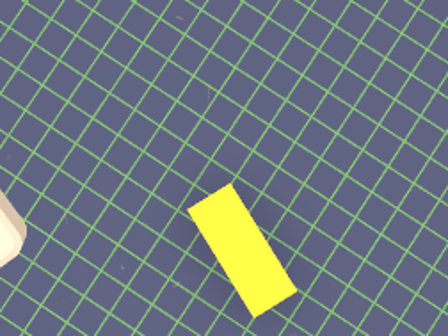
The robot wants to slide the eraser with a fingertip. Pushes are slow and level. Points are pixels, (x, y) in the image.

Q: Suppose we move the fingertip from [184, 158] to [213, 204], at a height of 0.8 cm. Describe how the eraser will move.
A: It slides along with almost no turn.
